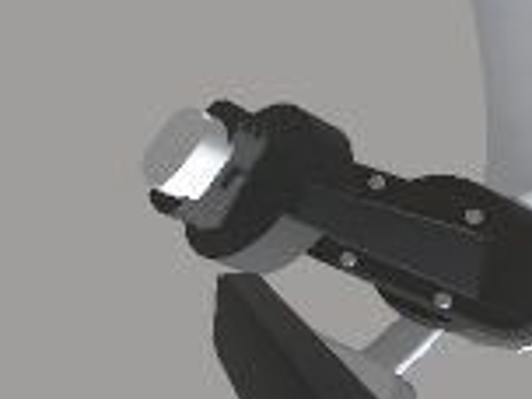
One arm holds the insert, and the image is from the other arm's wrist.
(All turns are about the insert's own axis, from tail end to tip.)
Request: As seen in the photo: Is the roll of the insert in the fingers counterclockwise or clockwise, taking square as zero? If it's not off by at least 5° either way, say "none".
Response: clockwise

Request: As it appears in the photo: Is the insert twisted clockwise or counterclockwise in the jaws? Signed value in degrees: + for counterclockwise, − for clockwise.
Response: -19

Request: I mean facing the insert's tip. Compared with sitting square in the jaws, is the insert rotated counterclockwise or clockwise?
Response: clockwise

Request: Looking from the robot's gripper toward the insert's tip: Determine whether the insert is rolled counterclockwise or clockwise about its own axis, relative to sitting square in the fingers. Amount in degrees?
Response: 19° counterclockwise
